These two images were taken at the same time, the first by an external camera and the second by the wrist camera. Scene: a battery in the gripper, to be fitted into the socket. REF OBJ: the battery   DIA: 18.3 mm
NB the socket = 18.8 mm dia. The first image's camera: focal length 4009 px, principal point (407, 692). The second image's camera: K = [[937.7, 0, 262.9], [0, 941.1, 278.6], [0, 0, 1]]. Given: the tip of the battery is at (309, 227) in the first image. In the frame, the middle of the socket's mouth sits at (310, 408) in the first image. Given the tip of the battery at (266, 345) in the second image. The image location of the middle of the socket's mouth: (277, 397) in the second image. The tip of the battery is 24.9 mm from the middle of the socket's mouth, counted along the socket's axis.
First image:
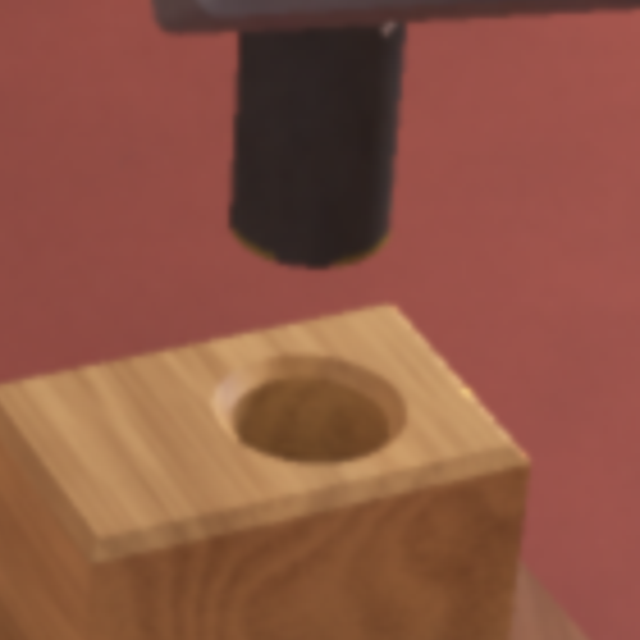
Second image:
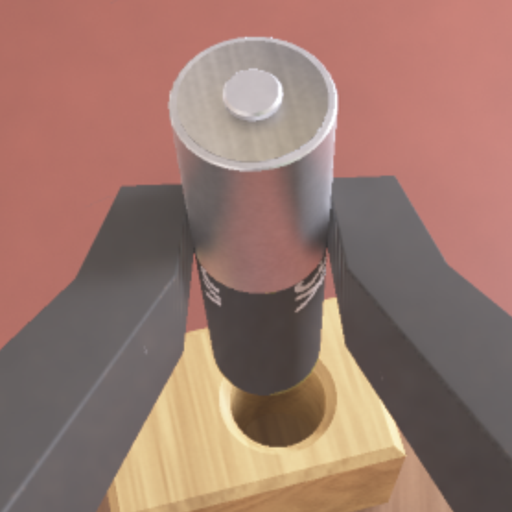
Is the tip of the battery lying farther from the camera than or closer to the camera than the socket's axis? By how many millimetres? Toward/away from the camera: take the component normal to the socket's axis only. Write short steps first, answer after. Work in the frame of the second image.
The second image: tip at (266, 345), socket at (277, 397)
The first image: tip at (309, 227), socket at (310, 408)
Let g be the gap along the axis, d the offset away from the second image's camera, and s the offset to the right in the second image
s ≈ -1.9 mm
In the second image it looks 8.7 mm out along the axis: 0.36 g + 0.93 d + 0.01 s = 8.7
In the first image it looks 20.2 mm out along the axis: 0.83 g + 0.54 d + 0.15 s = 20.2
Solving: g = 24.8 mm, d = -0.2 mm
Final answer: Closer, 0.2 mm
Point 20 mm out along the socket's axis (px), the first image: (322, 262)
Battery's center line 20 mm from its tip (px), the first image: (319, 72)
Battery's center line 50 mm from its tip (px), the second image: (257, 177)
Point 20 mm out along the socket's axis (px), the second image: (277, 355)
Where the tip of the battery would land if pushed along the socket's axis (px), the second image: (268, 398)
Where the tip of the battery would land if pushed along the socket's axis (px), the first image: (295, 410)
